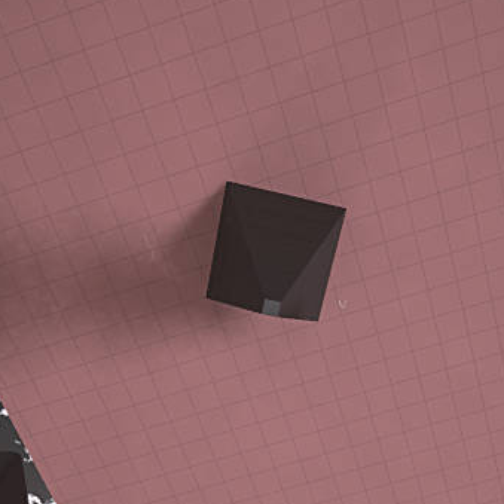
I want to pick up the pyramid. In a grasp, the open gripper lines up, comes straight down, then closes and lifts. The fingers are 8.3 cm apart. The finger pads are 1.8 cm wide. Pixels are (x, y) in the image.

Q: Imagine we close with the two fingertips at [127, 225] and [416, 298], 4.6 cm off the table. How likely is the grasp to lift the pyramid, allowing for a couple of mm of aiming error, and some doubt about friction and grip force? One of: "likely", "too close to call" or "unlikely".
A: likely
